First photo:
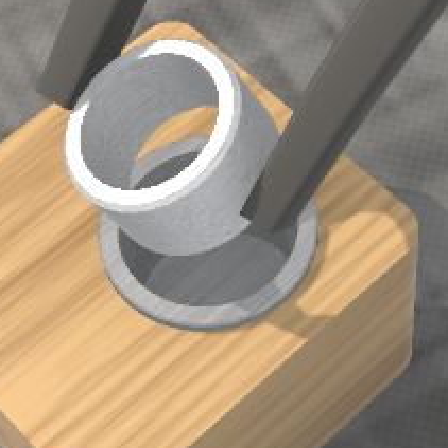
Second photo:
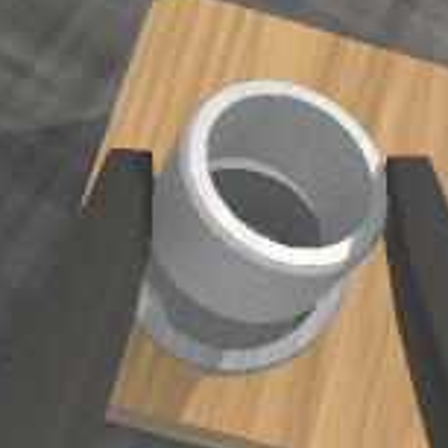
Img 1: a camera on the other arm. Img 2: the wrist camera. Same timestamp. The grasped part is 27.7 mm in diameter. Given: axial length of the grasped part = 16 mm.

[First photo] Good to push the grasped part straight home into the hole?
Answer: No. Tilt the grasped part's rear end 19° to the right, pivoting on its lower end. Then push it straight in.
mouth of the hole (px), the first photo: (207, 225)
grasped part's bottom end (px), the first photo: (195, 170)
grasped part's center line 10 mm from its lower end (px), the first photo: (166, 139)
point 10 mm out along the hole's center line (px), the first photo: (201, 193)
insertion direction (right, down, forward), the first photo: [0.07, 0.49, 0.87]
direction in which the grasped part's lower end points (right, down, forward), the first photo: [0.39, 0.42, 0.82]
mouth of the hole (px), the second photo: (235, 256)
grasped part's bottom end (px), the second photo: (247, 227)
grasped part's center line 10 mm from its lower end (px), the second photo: (274, 191)
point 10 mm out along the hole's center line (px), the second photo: (241, 239)
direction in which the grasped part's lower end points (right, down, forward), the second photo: [-0.38, 0.46, 0.80]
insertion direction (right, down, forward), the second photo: [-0.15, 0.28, 0.95]
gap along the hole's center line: 16.5 mm
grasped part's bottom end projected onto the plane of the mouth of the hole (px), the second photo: (236, 256)
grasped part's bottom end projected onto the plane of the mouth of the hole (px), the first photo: (206, 225)
